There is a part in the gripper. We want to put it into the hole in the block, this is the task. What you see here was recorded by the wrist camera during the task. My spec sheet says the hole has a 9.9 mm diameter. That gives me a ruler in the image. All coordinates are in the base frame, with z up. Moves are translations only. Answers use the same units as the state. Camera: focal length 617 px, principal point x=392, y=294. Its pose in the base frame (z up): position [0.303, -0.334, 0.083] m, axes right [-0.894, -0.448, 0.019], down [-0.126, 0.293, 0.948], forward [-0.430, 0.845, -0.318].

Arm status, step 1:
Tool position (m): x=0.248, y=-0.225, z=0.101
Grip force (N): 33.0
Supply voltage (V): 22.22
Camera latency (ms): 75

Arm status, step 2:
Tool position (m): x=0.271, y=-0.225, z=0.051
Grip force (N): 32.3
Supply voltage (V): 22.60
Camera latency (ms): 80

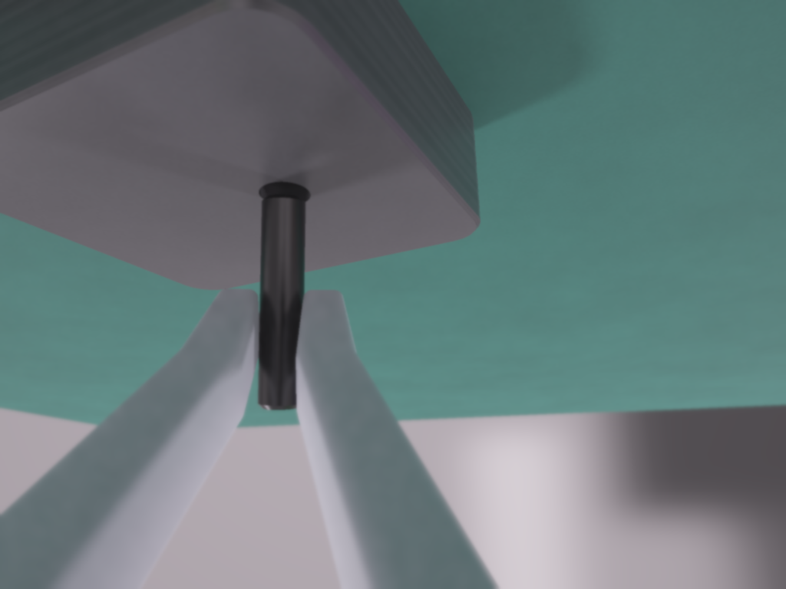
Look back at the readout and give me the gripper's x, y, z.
x=0.271, y=-0.225, z=0.051
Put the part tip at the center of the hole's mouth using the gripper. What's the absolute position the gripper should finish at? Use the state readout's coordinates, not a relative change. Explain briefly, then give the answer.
Now at x=0.271, y=-0.225, z=0.051
Move by x=0.000, y=0.001, z=-0.001
x: 0.271 + 0.000 = 0.271
y: -0.225 + 0.001 = -0.224
z: 0.051 - 0.001 = 0.050
So: x=0.271, y=-0.224, z=0.050
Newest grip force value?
32.3 N
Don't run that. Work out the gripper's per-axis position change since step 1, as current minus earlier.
x=0.023, y=0.000, z=-0.050
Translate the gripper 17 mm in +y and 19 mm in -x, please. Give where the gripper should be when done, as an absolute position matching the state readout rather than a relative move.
x=0.252, y=-0.208, z=0.051
